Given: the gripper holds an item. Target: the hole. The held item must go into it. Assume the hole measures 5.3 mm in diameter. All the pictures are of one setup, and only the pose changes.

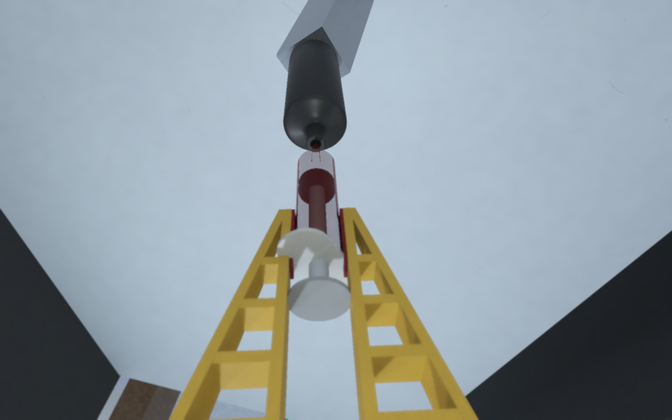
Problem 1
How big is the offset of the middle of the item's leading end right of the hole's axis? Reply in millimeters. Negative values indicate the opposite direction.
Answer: 0.0
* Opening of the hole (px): [315, 144]

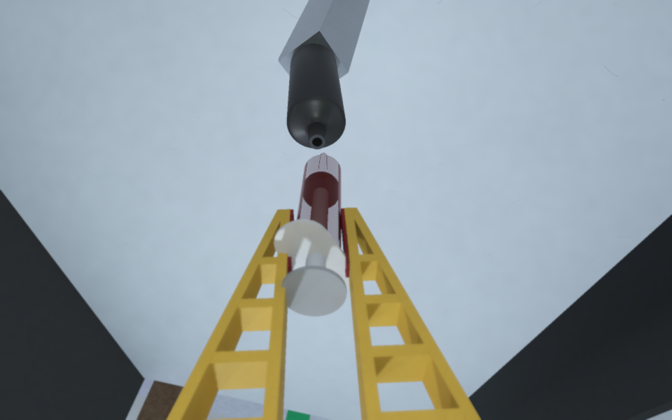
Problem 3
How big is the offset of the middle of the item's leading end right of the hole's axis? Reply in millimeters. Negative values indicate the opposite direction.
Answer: +2.8
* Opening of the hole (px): [317, 142]

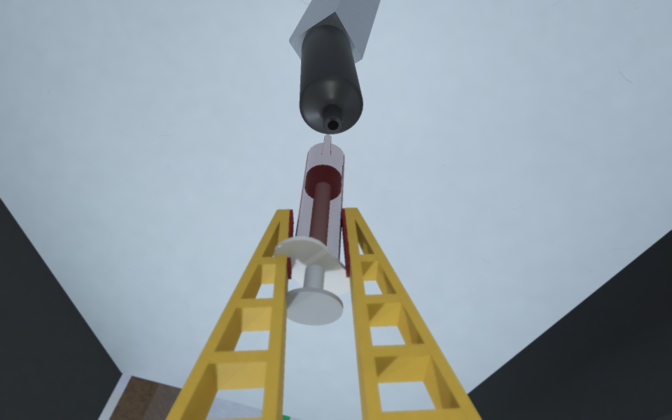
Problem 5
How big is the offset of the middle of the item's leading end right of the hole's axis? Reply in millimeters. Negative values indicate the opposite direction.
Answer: -2.9
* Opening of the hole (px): [333, 125]

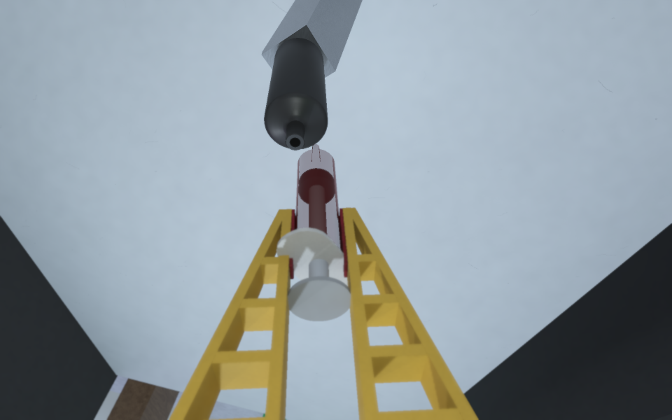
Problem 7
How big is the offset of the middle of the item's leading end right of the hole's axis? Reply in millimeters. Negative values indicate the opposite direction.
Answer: +9.9
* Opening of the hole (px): [295, 142]

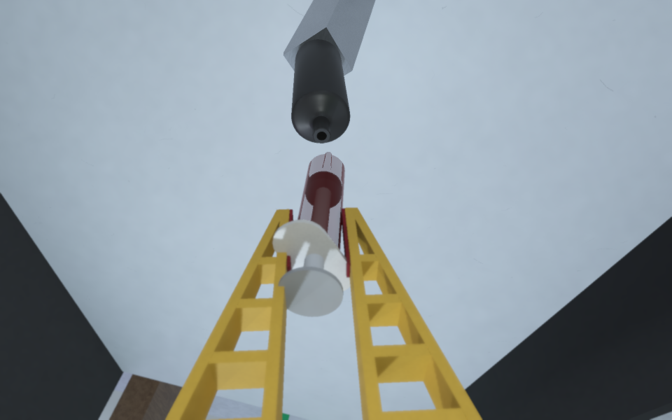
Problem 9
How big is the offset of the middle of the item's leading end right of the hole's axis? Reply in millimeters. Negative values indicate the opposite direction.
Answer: +2.9
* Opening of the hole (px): [321, 136]

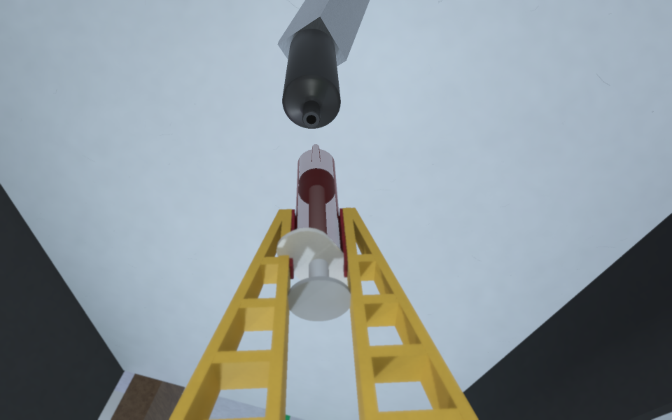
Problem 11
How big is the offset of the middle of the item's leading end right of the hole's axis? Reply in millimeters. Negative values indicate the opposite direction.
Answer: +2.3
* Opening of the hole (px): [311, 119]

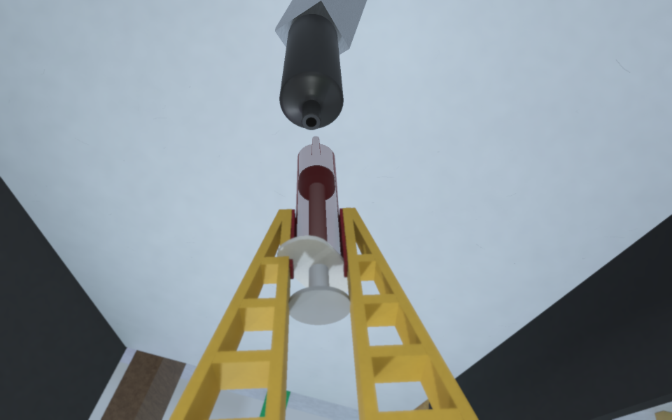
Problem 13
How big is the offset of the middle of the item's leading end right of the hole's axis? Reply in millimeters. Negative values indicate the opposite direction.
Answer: +2.2
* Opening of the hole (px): [311, 122]

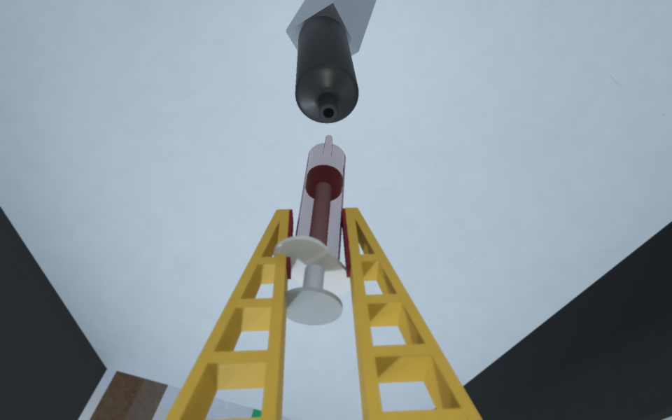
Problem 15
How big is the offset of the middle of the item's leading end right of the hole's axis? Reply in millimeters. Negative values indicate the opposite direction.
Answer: -0.6
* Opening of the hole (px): [328, 113]
